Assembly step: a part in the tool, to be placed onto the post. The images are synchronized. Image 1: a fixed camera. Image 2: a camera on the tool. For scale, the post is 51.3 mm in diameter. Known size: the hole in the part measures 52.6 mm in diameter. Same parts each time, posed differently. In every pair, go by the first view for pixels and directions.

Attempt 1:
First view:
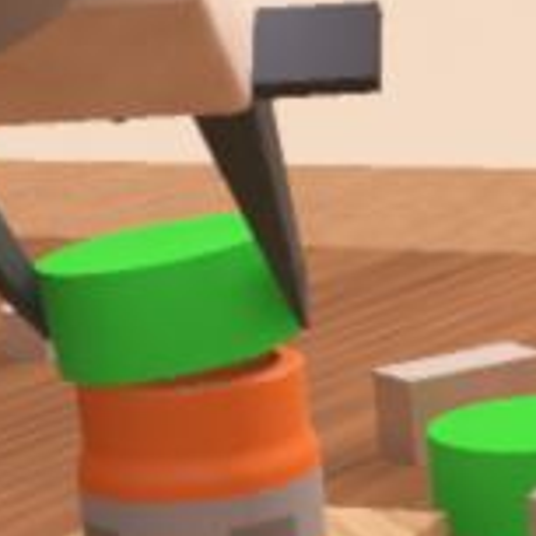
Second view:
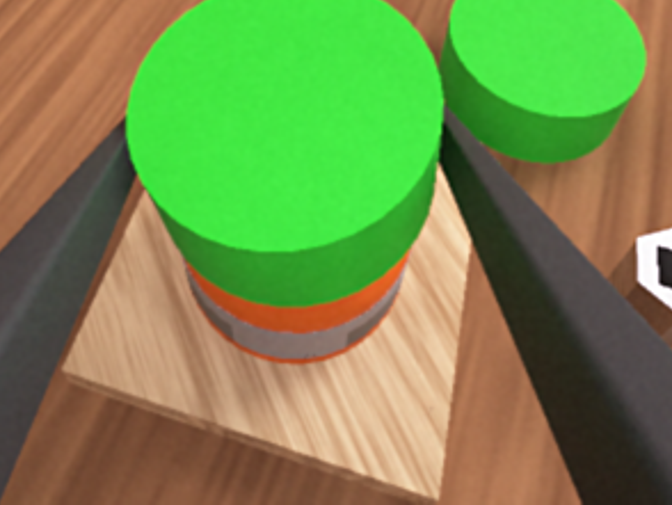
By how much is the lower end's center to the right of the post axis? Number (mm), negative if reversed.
-1
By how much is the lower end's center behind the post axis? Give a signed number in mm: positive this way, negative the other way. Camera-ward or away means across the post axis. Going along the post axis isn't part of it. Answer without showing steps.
-5
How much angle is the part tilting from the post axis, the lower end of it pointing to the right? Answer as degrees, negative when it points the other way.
6
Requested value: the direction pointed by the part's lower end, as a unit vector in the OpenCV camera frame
[0.17, 0.94, 0.28]
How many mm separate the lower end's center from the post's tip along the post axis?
5 mm

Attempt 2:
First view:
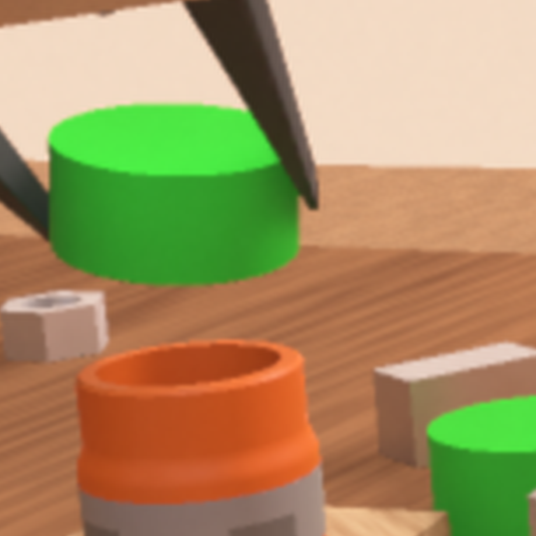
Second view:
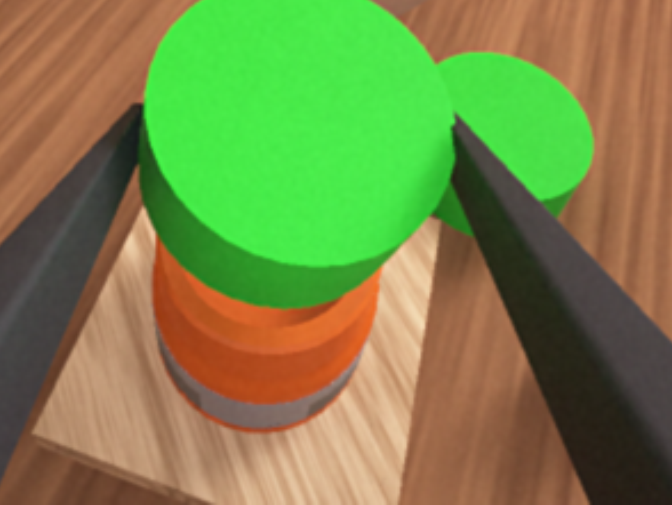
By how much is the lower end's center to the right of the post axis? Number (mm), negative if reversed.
0
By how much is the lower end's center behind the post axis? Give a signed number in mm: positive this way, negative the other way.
0
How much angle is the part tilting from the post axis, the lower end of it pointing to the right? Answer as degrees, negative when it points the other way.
-6
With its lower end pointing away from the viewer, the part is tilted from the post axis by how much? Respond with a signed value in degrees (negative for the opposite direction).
9
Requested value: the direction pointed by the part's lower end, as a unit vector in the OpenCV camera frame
[-0.05, 0.91, 0.42]
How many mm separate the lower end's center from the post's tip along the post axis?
27 mm

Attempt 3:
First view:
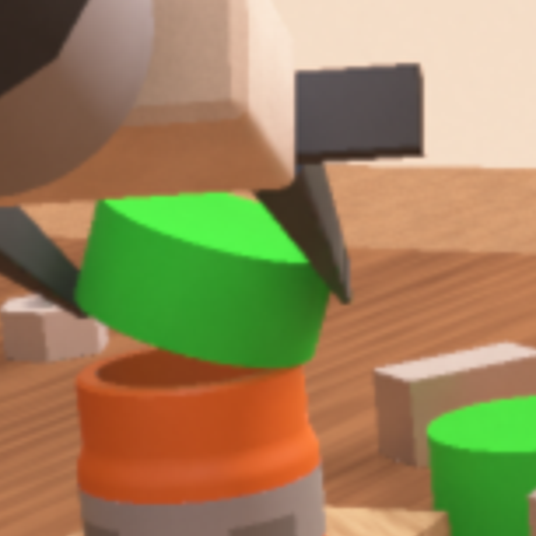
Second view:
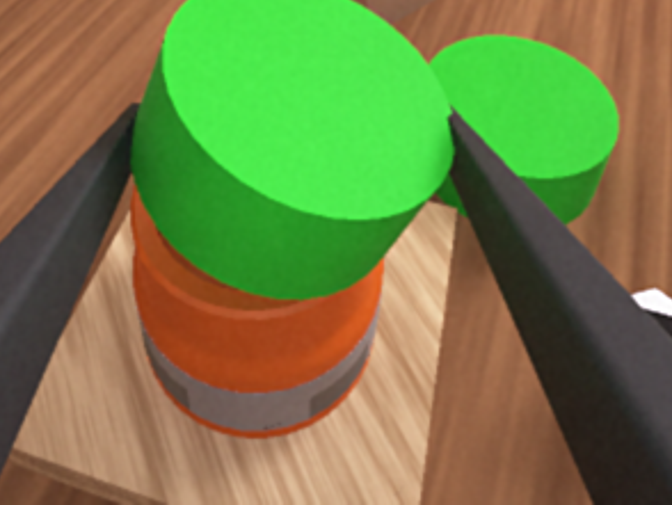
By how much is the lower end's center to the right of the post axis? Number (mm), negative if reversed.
2
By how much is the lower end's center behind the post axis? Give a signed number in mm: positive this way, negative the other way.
0
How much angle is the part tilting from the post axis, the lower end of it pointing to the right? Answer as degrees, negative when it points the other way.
-19
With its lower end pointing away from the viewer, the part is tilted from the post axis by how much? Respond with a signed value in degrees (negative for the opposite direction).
5
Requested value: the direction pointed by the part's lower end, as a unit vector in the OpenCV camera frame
[-0.26, 0.91, 0.31]
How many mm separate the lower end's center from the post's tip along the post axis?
9 mm
